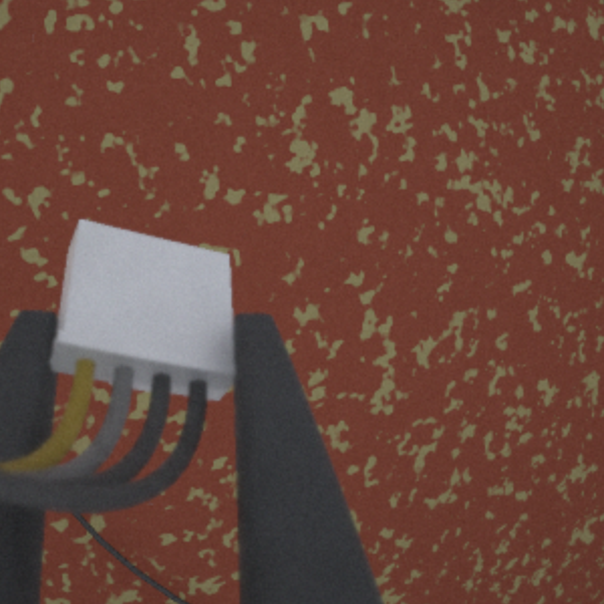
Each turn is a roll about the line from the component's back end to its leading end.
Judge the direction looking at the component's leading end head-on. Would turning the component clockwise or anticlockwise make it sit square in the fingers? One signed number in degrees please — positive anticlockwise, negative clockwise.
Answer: -20
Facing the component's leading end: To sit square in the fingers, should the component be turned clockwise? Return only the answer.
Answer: yes
